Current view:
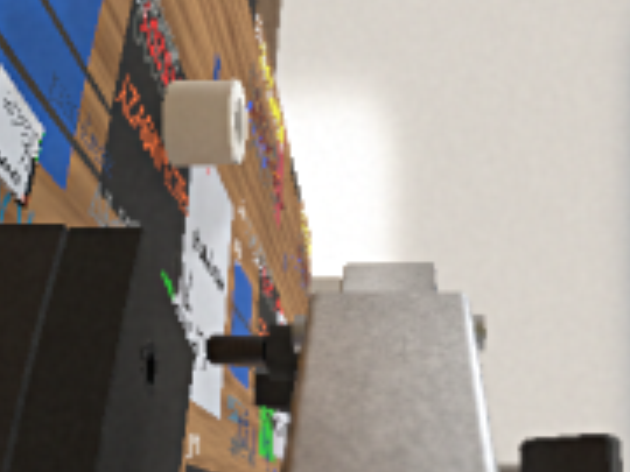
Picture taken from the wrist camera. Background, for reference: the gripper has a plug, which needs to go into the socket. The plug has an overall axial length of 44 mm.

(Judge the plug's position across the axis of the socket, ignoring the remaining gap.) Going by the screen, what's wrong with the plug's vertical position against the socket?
It's high

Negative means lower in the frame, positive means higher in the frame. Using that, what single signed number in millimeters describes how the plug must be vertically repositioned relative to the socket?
-3.6 mm
